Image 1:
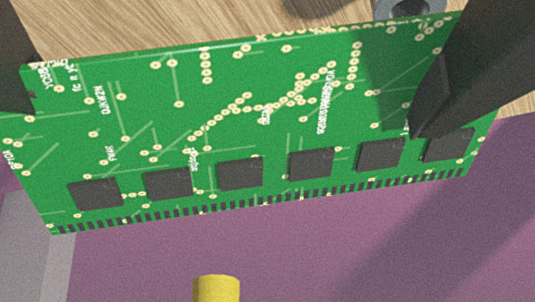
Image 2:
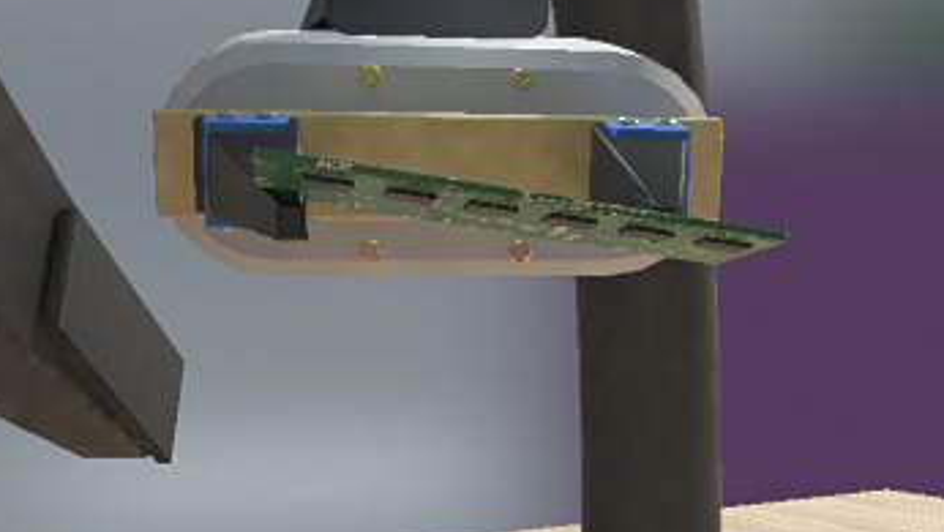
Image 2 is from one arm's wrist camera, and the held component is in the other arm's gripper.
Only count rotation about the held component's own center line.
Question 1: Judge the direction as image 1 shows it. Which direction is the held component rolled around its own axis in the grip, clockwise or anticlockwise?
anticlockwise
